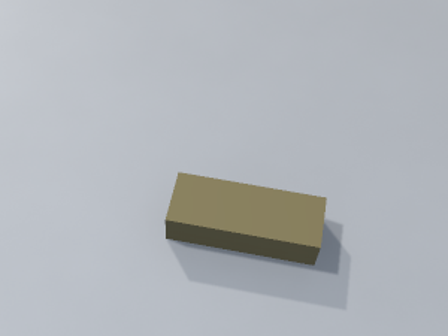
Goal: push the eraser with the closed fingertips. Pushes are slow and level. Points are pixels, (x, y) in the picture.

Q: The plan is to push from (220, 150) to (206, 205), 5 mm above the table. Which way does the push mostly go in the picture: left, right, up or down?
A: down

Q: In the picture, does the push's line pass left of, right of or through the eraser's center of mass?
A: Left of it

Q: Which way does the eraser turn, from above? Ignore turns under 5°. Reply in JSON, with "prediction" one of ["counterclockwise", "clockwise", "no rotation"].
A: {"prediction": "counterclockwise"}
